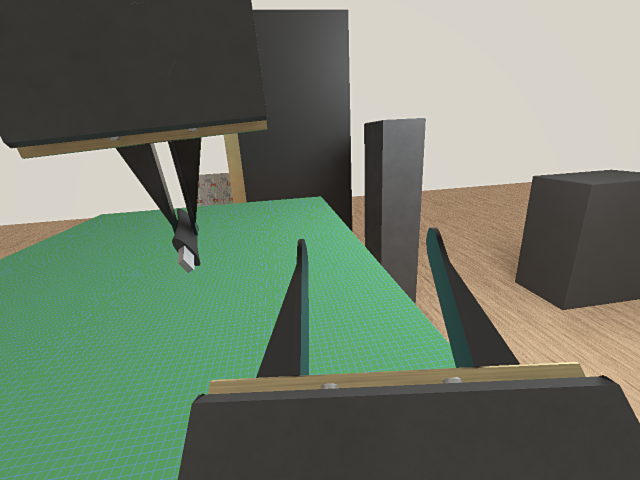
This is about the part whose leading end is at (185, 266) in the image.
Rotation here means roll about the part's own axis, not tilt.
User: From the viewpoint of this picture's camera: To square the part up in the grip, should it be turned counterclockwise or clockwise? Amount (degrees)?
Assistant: 25° clockwise

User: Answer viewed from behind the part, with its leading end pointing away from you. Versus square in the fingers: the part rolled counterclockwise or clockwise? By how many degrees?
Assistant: 25° clockwise
